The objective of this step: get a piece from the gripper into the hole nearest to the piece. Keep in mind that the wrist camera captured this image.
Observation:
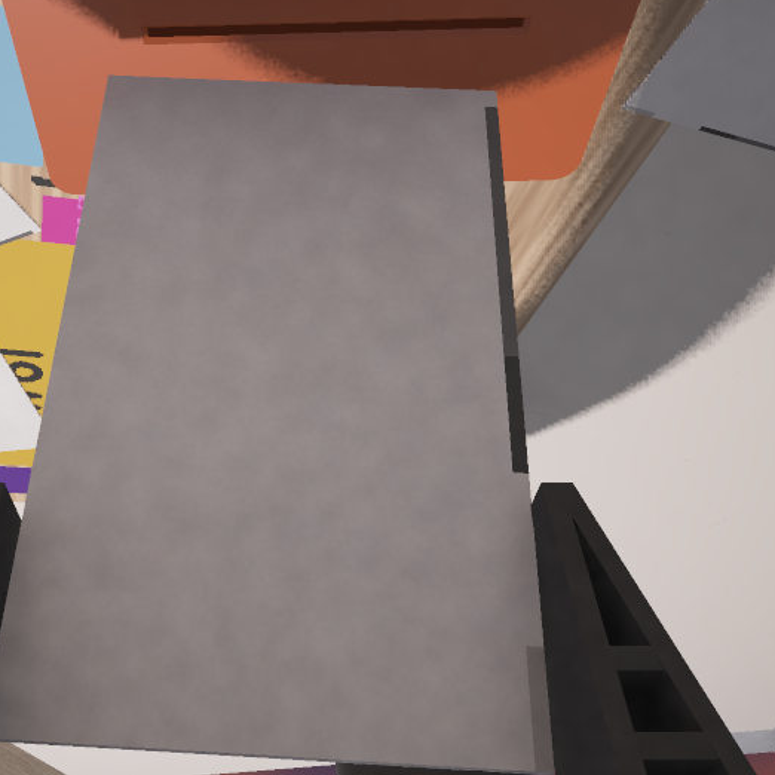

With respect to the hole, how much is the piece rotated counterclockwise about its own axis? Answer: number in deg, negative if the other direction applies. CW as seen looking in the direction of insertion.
0

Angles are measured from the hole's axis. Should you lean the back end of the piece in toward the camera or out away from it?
toward

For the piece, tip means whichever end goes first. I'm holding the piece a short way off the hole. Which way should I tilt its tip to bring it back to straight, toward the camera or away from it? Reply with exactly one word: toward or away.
away

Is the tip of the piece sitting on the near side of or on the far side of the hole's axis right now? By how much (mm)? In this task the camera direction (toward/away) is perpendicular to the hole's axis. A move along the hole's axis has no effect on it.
far side, 1 mm

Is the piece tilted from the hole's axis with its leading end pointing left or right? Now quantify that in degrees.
right, 7°

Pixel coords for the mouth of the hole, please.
[337, 30]

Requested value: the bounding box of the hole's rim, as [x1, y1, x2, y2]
[151, 20, 520, 40]

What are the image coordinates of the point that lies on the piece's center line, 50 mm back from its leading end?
[283, 409]

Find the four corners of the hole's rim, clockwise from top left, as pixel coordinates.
[151, 30], [520, 20], [518, 30], [153, 40]

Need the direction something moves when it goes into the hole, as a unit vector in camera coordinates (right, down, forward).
[-0.05, -0.81, 0.58]

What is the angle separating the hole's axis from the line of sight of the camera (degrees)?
35°

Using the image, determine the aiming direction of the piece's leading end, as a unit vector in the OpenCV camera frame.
[0.06, -0.88, 0.48]

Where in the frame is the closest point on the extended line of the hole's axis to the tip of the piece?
[343, 73]

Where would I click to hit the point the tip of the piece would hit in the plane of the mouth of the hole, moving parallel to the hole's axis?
[296, 41]
